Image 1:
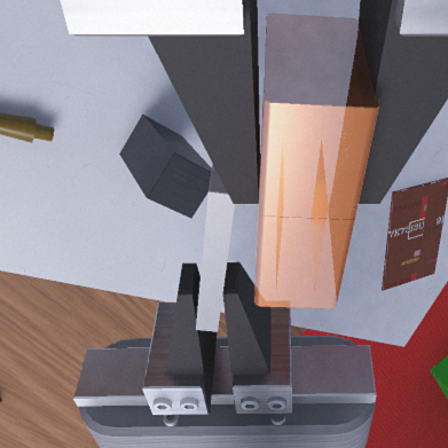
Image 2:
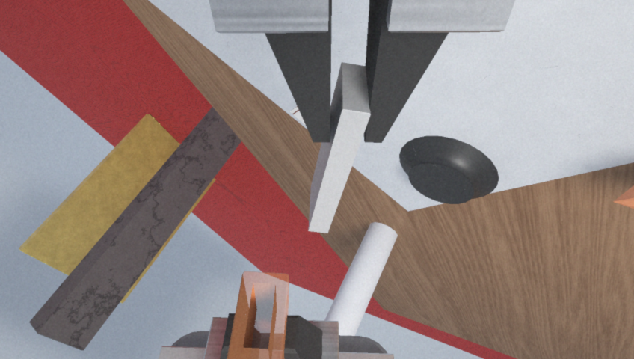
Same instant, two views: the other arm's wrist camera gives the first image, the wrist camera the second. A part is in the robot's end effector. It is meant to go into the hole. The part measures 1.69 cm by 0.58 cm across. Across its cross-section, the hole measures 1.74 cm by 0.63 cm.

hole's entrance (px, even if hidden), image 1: [294, 255]
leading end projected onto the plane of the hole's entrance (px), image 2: [317, 220]
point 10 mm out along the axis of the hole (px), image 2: [258, 297]
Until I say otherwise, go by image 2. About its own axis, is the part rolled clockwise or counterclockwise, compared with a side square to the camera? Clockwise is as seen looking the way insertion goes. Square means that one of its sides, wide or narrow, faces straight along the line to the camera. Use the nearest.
counterclockwise
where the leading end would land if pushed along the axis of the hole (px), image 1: [224, 147]
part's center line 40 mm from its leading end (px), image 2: [348, 110]
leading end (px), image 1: [224, 169]
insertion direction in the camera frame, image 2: [-0.07, 0.66, 0.74]
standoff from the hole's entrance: 6.0 mm
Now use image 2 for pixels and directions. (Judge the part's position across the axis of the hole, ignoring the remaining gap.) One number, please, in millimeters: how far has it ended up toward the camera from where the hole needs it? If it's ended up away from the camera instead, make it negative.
-30.6 mm
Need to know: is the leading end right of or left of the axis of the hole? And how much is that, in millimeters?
right, 15.9 mm
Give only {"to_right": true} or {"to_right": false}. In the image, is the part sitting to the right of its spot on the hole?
{"to_right": true}
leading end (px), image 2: [318, 209]
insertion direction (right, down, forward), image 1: [0.06, -0.69, -0.72]
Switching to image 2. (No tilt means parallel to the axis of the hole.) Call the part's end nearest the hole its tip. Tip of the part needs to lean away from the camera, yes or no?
No
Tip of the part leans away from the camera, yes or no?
Yes
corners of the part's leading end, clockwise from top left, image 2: [310, 186], [328, 188], [327, 233], [308, 231]
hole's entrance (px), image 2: [260, 313]
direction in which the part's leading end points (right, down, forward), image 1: [0.16, -0.71, -0.68]
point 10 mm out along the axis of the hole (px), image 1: [289, 291]
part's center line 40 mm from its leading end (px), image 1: [211, 291]
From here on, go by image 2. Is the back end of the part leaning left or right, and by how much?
Right, 5.6°
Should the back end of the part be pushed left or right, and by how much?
Left, 5.6°
